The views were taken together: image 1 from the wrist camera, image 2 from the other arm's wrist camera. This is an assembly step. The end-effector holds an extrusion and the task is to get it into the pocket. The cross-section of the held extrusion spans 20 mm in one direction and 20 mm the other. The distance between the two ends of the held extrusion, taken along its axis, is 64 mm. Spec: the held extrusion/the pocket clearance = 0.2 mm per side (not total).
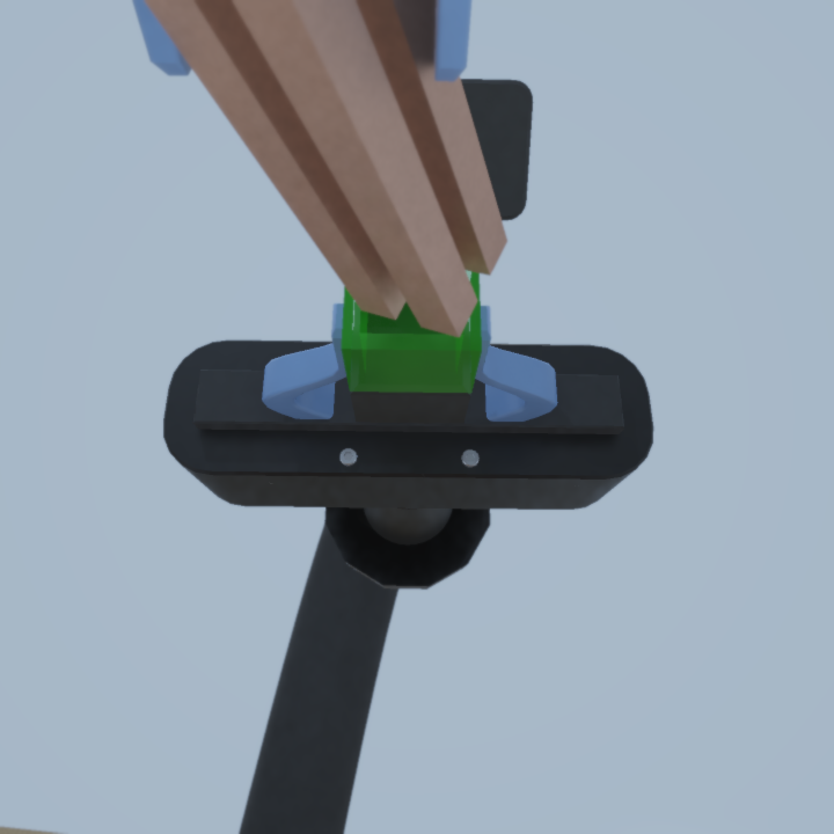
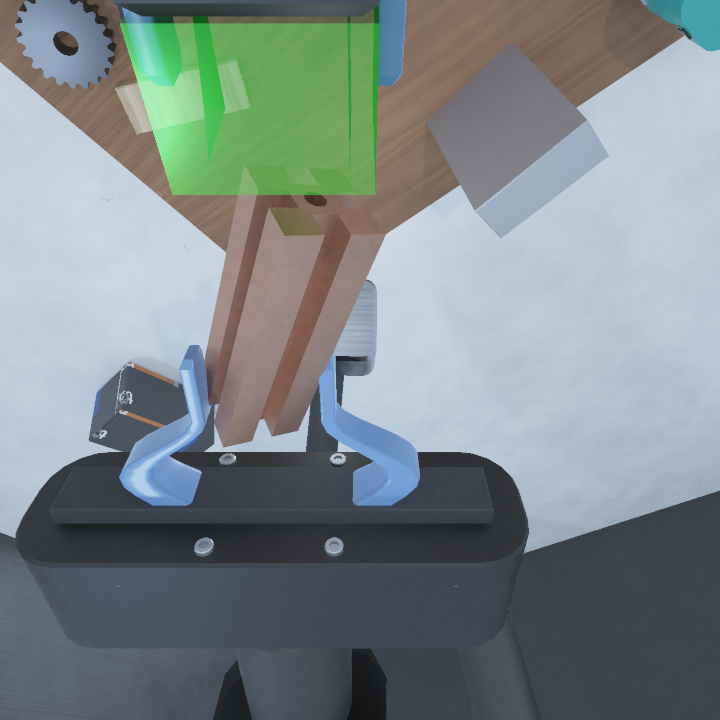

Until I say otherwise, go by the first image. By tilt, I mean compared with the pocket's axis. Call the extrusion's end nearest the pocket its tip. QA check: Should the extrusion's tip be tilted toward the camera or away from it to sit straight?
The tip should be tilted 3.5° away from the camera.
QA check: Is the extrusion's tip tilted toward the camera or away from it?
The tip is tilted 3.5° toward the camera.
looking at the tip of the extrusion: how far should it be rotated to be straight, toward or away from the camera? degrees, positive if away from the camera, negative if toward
+3.5°
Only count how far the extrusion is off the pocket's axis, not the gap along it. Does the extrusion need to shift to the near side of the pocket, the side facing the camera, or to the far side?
far
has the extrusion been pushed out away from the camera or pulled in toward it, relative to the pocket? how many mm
pulled in toward the camera, 6.6 mm
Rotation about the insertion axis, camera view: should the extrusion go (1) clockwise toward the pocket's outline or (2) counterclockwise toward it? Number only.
2
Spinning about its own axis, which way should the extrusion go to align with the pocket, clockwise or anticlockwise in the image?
It should go anticlockwise.
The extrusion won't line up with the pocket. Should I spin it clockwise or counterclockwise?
Spin it 26.3° counterclockwise.
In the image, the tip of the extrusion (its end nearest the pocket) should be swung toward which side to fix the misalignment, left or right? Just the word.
left
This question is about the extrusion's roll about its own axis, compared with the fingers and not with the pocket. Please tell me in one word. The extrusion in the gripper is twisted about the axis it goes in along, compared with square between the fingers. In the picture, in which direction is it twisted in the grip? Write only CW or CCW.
CW
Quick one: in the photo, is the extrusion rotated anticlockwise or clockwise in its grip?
It's rotated clockwise in its grip.
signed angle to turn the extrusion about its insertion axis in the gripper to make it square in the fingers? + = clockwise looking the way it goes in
-27.0°
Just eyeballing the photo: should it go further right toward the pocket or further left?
It should go further left.
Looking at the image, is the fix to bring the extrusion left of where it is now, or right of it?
The fix is to bring it left.
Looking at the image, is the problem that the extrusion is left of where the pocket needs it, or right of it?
It's right of it.
